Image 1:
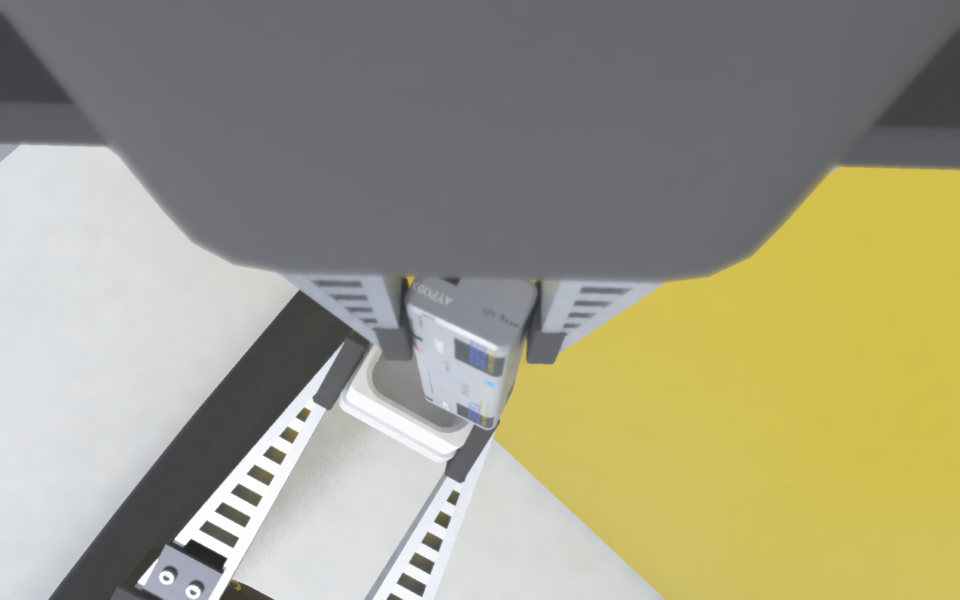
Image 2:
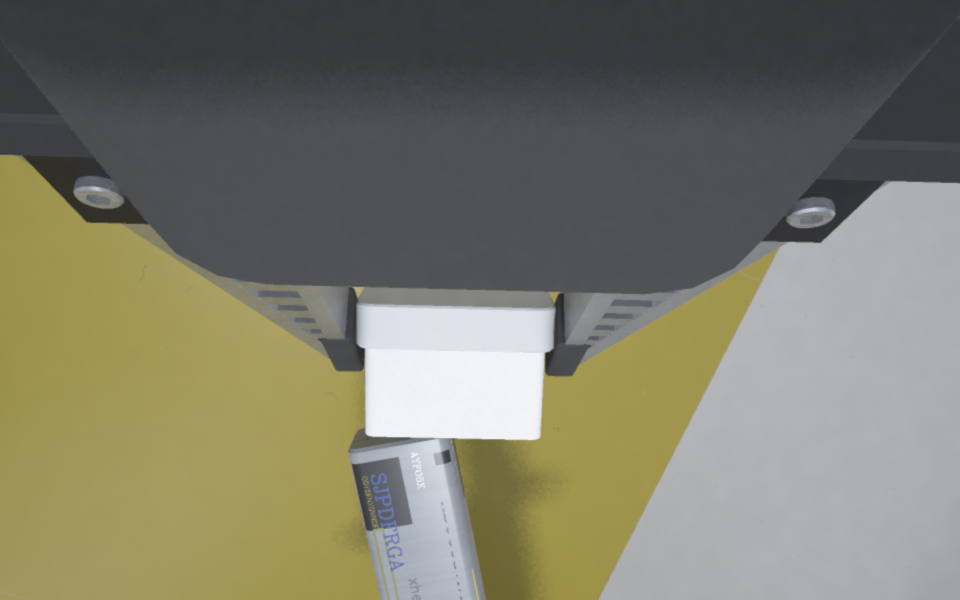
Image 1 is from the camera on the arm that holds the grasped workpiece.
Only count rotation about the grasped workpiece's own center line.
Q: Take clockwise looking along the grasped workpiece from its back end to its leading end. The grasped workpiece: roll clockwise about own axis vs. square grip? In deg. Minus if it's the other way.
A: 25
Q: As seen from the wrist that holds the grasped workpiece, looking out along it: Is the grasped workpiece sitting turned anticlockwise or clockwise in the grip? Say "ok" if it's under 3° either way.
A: Clockwise
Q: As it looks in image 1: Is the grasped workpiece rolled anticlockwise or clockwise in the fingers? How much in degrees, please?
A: 25° clockwise
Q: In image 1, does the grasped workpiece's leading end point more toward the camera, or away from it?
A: Away
